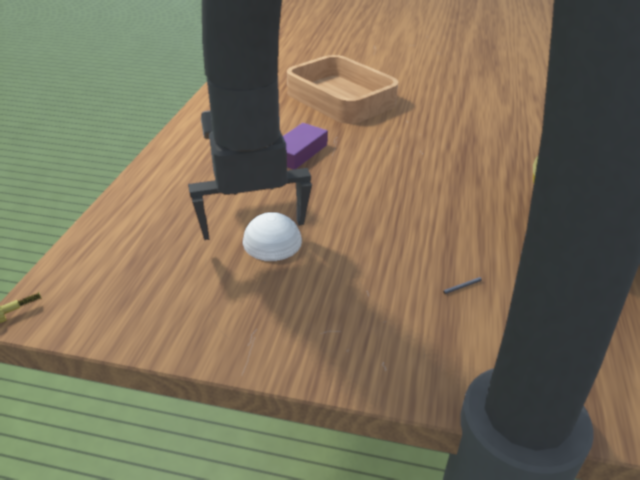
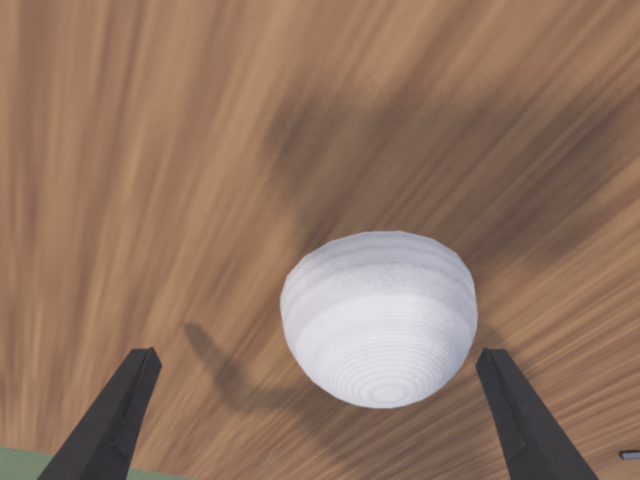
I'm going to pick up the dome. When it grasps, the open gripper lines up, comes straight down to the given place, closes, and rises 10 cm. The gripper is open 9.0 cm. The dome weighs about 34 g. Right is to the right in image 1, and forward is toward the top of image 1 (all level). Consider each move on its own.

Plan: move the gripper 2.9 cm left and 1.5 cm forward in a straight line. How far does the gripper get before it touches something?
About 0.6 cm

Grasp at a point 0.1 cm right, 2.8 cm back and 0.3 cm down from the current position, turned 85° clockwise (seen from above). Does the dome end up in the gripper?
No

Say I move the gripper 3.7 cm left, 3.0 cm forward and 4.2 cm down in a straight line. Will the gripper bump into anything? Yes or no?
Yes
